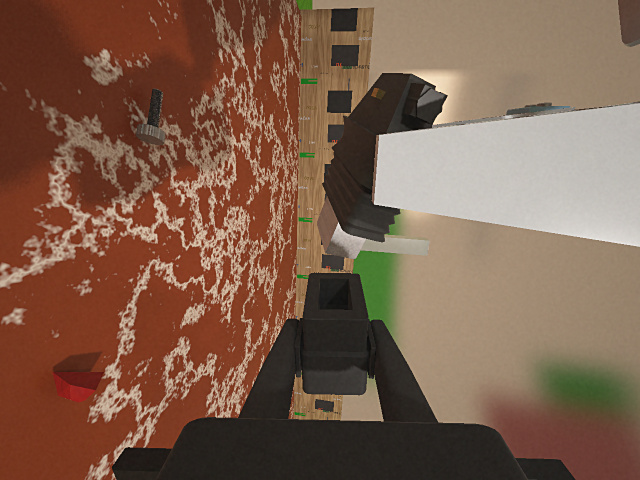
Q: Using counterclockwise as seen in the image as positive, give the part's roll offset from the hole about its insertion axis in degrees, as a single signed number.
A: 12.6

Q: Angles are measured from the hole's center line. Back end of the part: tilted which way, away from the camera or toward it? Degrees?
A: Toward the camera, 6.5°

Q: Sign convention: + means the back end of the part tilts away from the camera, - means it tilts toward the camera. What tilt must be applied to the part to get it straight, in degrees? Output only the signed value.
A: +6.5

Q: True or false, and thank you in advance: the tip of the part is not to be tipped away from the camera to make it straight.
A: True

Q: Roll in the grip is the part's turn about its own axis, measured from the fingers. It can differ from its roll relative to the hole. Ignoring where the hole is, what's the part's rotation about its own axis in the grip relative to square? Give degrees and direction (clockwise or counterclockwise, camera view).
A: 13.8° counterclockwise

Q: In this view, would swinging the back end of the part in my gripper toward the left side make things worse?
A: No

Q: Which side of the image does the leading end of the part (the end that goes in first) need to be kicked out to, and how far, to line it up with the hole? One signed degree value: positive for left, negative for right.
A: -20.7°

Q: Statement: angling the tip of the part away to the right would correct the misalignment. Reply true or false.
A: true
